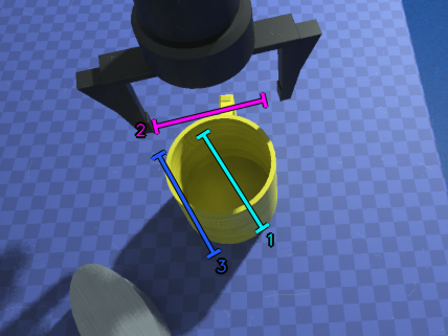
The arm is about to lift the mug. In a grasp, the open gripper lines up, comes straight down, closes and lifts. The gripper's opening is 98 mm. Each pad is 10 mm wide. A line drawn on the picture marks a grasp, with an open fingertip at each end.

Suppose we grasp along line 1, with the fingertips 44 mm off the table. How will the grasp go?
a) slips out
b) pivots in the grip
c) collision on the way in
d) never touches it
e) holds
e
